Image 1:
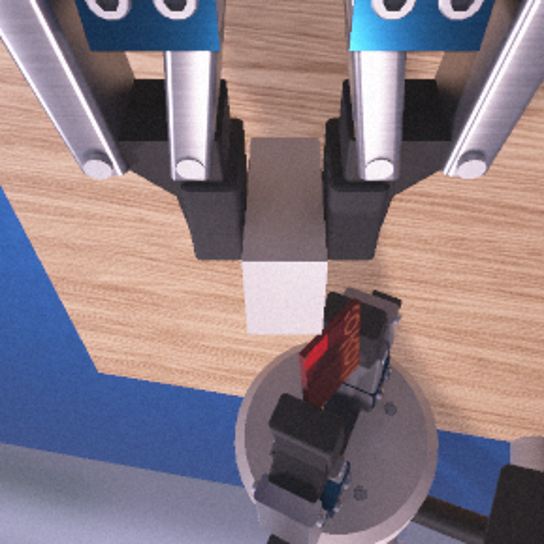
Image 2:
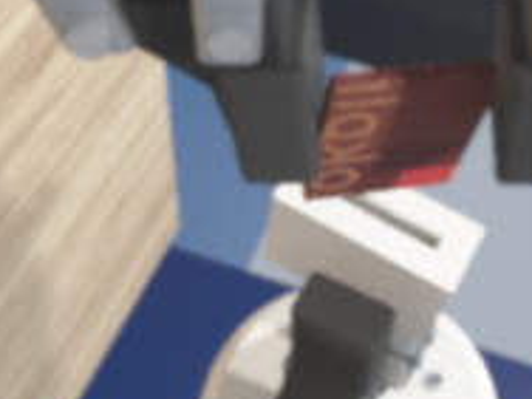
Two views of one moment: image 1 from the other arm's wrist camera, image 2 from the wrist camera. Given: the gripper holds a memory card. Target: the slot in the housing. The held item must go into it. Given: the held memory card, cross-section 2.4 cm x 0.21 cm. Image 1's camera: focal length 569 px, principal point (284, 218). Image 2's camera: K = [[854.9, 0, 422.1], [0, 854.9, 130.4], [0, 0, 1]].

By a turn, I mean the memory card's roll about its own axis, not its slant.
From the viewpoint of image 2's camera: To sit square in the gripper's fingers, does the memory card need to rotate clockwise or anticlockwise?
Clockwise
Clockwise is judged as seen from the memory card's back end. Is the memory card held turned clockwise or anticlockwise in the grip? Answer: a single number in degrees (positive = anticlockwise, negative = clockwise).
15.1
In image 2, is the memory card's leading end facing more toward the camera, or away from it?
Away
